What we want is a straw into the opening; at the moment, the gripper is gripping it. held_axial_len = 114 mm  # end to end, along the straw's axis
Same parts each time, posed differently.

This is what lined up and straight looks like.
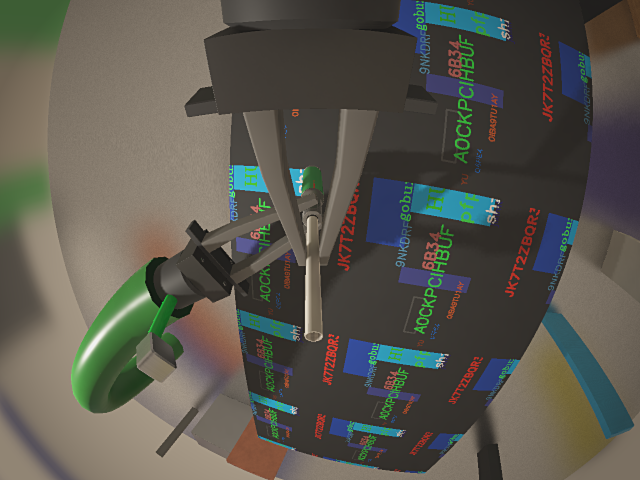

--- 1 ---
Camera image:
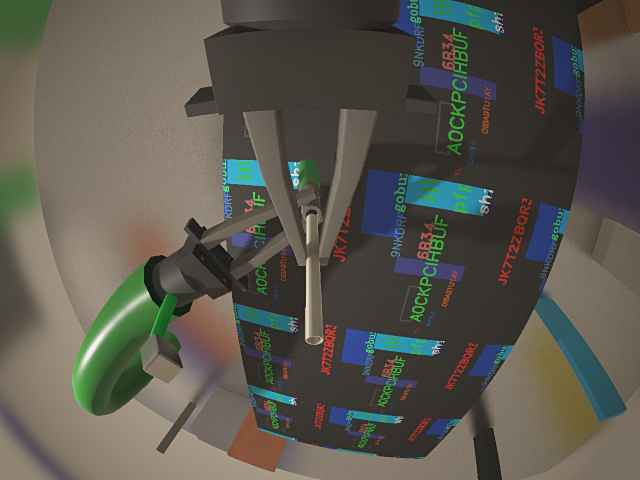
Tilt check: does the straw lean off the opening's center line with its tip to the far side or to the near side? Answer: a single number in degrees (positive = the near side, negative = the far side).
0

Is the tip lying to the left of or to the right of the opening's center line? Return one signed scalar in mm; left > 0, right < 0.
0

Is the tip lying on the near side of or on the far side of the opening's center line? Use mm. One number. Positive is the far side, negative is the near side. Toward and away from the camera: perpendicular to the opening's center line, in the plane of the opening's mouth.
0

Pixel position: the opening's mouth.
x=311, y=214

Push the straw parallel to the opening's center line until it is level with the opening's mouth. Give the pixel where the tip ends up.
x=311, y=215

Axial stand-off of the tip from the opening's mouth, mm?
6 mm

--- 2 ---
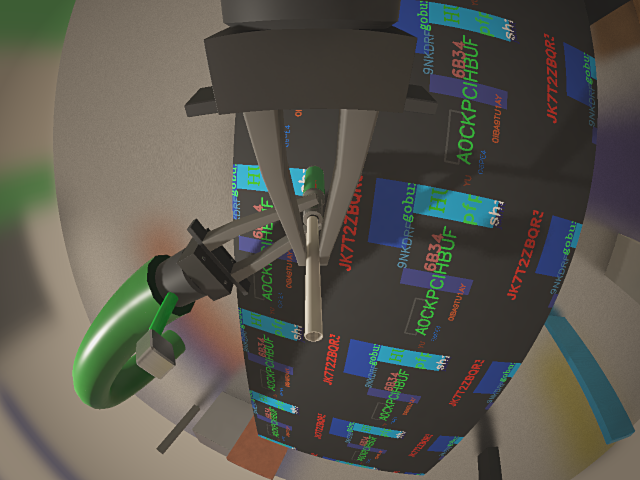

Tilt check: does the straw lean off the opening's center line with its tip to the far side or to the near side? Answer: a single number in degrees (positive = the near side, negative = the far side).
0

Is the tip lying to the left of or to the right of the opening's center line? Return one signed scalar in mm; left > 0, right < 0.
0

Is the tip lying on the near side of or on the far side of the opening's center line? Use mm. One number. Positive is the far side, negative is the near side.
0

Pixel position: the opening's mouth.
x=313, y=219

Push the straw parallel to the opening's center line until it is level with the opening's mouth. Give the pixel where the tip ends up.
x=312, y=219

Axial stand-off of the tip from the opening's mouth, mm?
1 mm

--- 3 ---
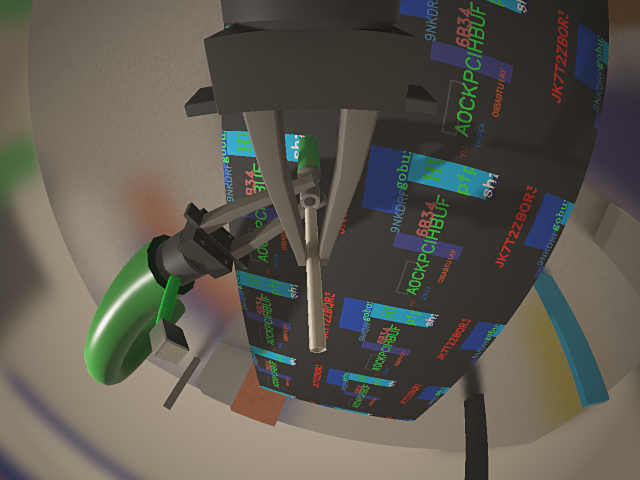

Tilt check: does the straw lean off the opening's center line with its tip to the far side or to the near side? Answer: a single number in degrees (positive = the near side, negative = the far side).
0

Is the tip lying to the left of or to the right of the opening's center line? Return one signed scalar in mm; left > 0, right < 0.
0

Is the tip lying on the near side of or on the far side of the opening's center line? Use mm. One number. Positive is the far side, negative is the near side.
0

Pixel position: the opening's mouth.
x=310, y=201

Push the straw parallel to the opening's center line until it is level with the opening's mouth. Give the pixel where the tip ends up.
x=310, y=201

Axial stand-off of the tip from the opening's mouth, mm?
12 mm

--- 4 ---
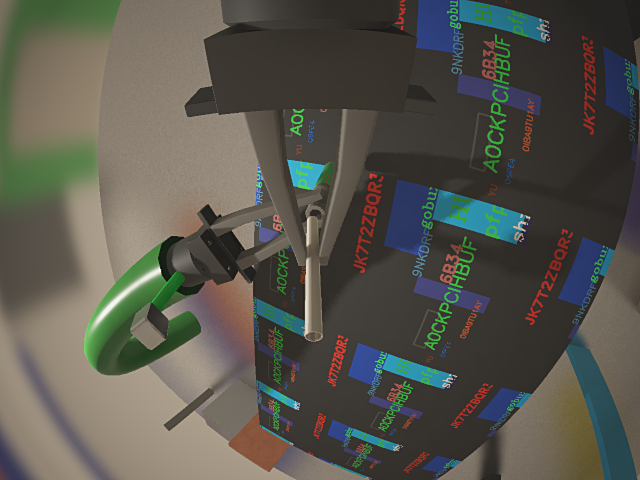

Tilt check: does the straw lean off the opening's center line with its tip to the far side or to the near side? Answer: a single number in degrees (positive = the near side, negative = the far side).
-4

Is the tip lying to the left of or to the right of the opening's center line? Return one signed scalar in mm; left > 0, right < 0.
0

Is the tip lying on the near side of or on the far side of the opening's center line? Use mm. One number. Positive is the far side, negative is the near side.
6

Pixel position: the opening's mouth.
x=315, y=214

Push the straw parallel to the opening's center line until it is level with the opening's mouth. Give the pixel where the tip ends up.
x=312, y=220

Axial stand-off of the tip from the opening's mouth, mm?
1 mm

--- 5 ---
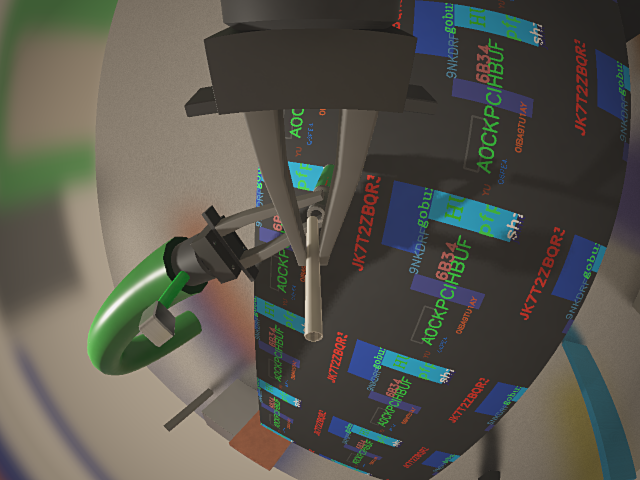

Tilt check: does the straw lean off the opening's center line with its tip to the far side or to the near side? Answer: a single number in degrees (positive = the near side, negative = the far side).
-4

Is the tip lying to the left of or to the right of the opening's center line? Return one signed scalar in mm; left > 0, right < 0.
2

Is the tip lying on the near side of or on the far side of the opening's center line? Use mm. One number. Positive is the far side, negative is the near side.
0

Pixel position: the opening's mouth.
x=316, y=215

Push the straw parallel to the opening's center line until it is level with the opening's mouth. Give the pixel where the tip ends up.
x=314, y=214

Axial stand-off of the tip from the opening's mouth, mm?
11 mm
